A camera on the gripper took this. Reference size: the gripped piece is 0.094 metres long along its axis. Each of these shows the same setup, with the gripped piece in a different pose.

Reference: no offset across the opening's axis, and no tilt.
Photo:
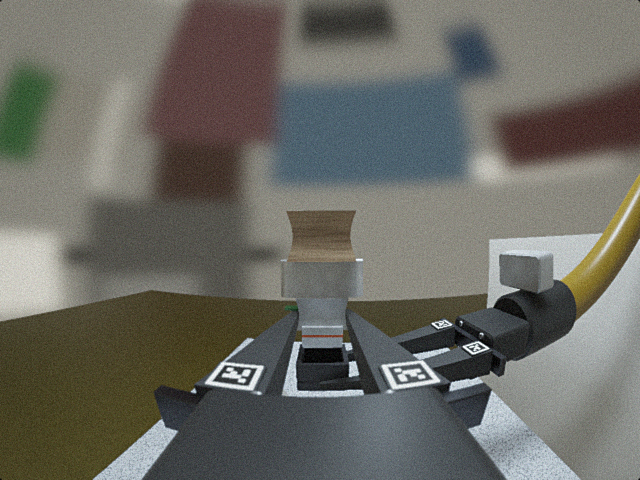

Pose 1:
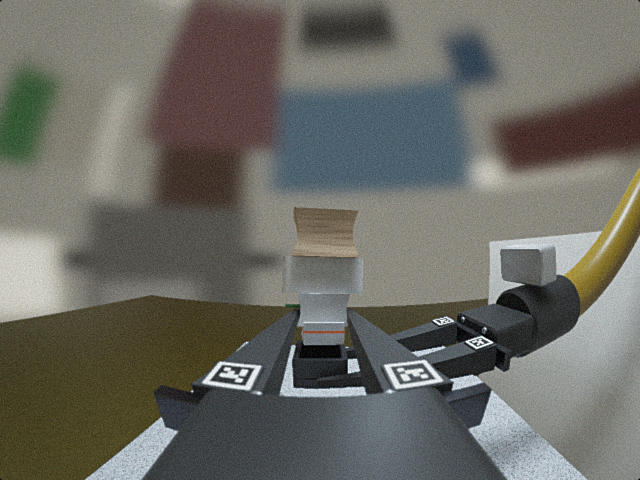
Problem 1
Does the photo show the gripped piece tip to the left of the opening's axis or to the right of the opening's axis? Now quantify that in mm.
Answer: right, 1.0 mm

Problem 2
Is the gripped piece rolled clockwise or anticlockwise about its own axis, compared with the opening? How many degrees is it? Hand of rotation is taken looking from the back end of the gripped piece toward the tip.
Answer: anticlockwise, 7°

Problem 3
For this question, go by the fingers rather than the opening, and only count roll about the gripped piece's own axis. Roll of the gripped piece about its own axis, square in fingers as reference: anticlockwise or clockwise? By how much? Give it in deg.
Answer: anticlockwise, 7°

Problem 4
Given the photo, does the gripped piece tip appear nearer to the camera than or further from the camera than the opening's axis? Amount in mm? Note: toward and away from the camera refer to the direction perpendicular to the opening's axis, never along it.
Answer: further, 1.9 mm

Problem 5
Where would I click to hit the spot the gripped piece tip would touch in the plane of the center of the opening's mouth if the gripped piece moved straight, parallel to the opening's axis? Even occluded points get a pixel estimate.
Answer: (321, 348)
